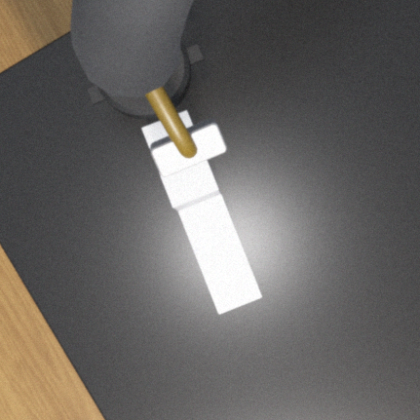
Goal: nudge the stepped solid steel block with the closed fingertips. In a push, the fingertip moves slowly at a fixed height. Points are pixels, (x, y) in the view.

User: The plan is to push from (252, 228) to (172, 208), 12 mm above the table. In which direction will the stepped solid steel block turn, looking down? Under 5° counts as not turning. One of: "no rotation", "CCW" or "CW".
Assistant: CW
